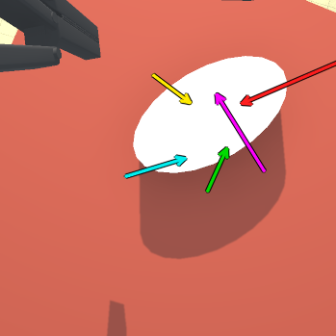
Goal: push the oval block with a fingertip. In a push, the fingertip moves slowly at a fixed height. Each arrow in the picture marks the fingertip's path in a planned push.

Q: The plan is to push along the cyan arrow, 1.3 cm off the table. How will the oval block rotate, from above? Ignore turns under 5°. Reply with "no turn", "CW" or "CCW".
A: CCW
